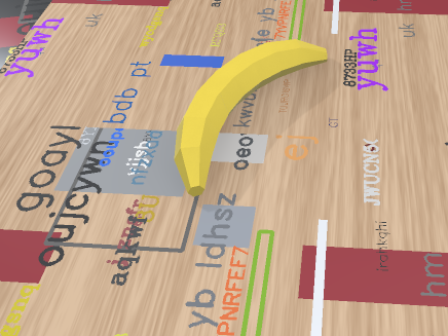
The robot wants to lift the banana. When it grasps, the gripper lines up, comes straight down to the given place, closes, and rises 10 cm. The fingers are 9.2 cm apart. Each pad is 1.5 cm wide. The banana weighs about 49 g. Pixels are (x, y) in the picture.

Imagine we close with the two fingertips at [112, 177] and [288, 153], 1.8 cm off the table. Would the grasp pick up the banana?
No.
